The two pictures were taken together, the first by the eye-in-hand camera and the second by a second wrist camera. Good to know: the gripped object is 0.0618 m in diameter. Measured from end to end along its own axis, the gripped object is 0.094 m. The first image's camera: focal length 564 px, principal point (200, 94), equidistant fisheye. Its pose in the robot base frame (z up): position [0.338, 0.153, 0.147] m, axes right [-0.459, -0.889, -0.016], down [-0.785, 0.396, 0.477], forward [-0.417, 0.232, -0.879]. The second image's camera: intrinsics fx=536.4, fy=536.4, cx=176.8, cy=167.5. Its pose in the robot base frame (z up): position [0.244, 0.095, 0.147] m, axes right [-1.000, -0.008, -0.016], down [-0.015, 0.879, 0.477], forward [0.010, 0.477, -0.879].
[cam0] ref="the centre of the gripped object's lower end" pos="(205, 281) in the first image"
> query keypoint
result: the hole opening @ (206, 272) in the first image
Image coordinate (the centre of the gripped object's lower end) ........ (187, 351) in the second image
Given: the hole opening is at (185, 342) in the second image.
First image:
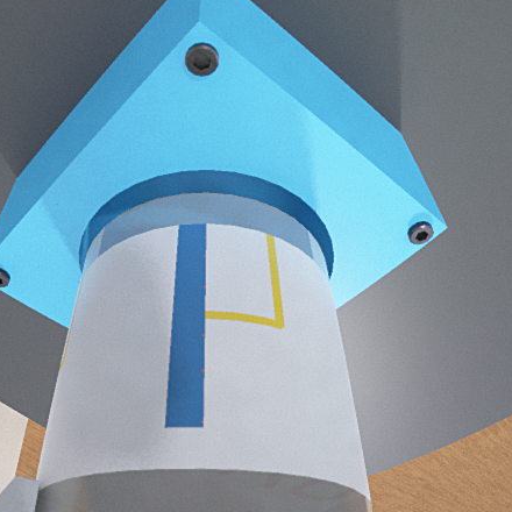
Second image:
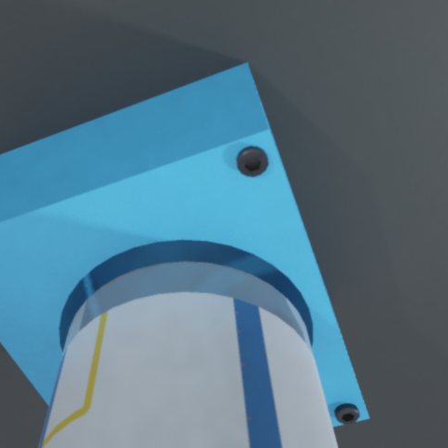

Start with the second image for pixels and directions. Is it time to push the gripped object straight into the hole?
Yes. It's lined up and straight, so guide it straight in.
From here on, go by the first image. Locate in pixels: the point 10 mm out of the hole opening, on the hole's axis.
(205, 301)
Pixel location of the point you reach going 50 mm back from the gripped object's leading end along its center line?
(202, 459)
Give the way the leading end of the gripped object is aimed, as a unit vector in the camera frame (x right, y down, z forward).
[0.02, -0.48, 0.88]
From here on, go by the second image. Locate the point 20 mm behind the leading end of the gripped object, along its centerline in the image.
(187, 420)
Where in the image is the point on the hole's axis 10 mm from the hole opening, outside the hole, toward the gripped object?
(185, 373)
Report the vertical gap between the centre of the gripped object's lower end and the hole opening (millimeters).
2.5 mm
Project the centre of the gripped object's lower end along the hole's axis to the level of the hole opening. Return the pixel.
(187, 344)
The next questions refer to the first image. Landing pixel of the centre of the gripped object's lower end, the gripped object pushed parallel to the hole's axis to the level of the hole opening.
(205, 274)
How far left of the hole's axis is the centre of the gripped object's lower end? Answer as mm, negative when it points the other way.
0.3
